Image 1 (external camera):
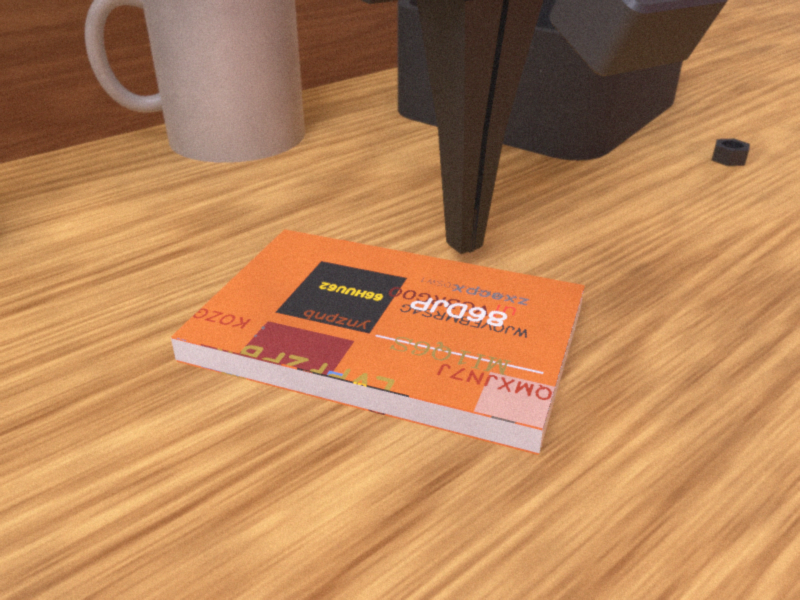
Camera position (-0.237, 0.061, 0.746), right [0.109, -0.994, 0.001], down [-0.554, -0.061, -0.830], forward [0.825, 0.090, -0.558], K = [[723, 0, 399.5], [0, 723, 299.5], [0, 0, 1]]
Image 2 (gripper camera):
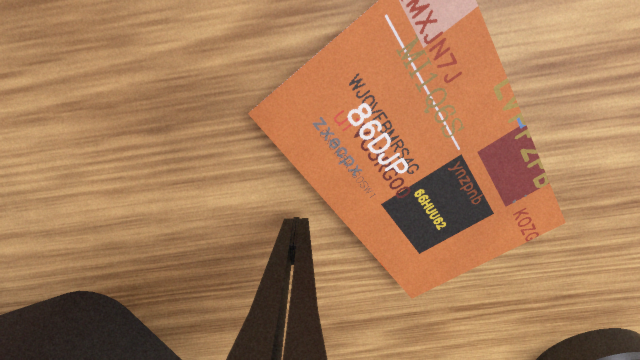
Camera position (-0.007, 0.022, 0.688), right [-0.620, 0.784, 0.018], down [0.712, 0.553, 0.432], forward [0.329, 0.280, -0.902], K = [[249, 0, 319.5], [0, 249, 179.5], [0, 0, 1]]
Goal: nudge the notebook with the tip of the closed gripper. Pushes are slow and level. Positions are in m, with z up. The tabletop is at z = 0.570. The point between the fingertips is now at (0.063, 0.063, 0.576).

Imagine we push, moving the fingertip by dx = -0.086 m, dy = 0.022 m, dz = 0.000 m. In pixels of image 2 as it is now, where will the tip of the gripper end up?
(447, 127)

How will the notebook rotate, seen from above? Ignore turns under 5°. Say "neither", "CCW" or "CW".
CW
